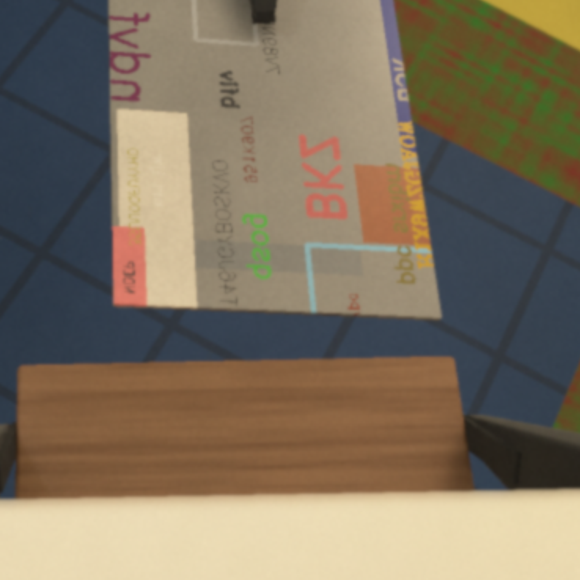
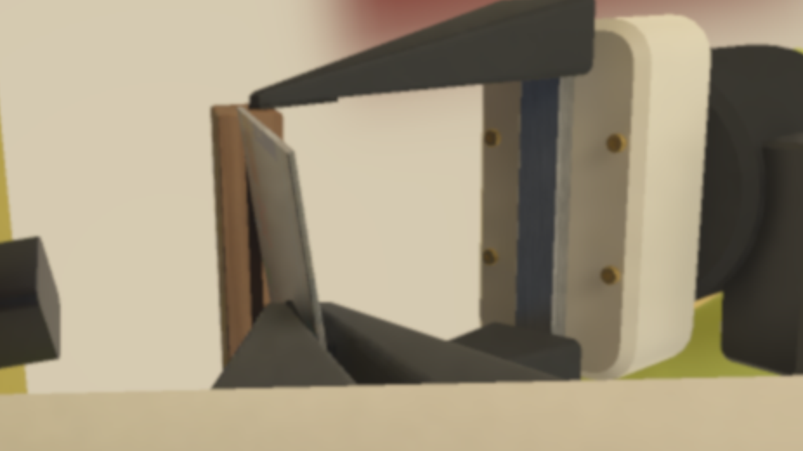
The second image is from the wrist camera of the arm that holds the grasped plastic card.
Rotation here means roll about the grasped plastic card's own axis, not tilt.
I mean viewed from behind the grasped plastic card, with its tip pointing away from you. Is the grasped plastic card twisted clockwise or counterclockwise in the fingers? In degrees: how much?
counterclockwise, 9°
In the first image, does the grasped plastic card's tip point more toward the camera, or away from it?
toward
